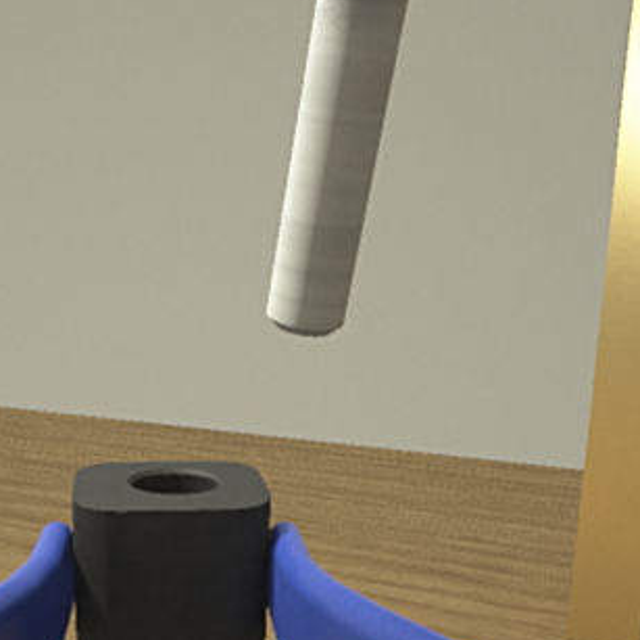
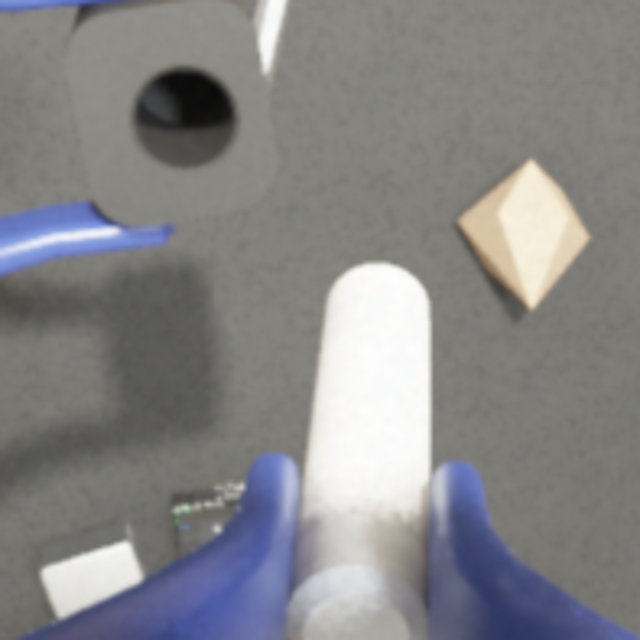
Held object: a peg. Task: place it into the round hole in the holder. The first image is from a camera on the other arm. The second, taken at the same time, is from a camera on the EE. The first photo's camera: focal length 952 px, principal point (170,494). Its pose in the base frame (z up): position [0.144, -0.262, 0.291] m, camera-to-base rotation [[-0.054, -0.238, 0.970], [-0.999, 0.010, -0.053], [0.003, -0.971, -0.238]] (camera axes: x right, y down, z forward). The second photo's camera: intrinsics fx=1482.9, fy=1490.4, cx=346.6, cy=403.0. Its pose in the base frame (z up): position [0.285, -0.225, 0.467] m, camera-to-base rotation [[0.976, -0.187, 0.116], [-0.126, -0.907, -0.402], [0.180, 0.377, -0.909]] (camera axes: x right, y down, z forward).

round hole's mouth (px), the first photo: (174,480)
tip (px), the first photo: (303,328)
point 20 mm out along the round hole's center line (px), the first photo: (175,357)
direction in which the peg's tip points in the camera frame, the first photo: [-0.11, 0.88, 0.46]
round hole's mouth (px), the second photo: (185,120)
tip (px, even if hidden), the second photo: (377,305)
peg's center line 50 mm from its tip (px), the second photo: (364,512)
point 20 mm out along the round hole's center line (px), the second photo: (189,153)
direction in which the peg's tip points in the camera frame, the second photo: [0.05, -0.50, 0.87]
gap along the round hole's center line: 21.7 mm
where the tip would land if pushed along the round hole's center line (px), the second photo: (356,258)
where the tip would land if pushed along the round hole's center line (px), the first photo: (298,446)
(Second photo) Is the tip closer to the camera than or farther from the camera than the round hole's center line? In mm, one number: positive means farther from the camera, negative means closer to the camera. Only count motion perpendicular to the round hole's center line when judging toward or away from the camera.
27.2
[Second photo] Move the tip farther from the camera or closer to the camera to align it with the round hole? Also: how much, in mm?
closer, 27.2 mm
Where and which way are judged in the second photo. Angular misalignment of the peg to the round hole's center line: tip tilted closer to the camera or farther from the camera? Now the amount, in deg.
closer, 4°
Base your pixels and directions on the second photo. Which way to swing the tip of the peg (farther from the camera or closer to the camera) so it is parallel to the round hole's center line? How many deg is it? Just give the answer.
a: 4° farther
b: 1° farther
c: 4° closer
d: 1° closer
a
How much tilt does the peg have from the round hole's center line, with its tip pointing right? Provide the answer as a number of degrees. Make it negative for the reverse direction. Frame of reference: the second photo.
11
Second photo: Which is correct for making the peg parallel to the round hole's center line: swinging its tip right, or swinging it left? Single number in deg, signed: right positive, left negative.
-11
